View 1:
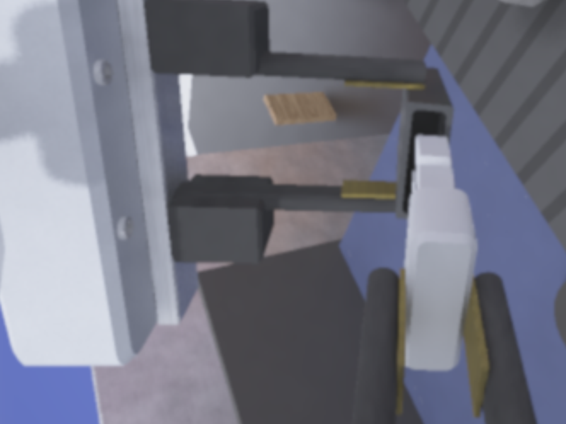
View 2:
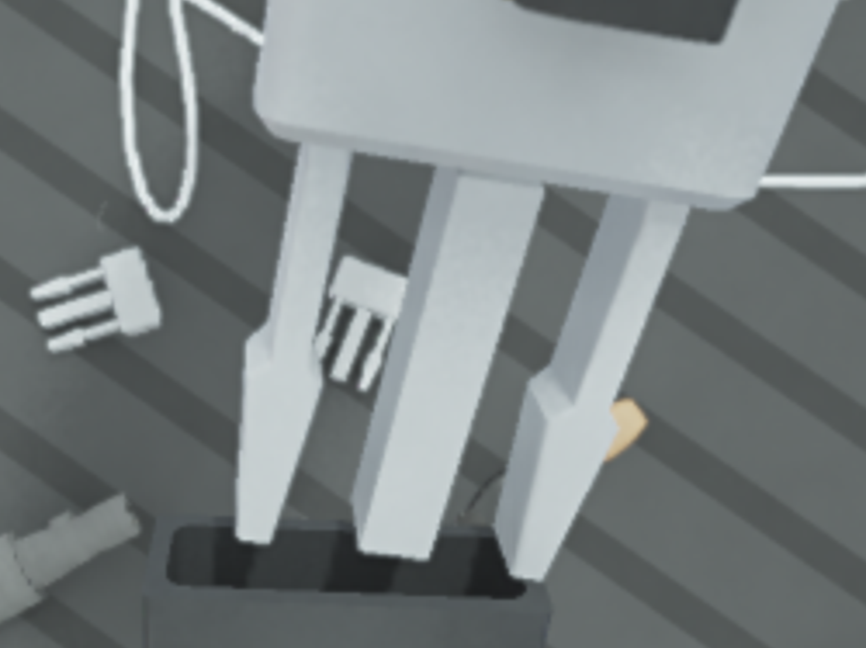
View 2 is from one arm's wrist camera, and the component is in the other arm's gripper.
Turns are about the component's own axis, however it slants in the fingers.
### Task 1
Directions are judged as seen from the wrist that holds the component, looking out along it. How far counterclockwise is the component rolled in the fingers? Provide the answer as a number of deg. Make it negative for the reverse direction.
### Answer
-1
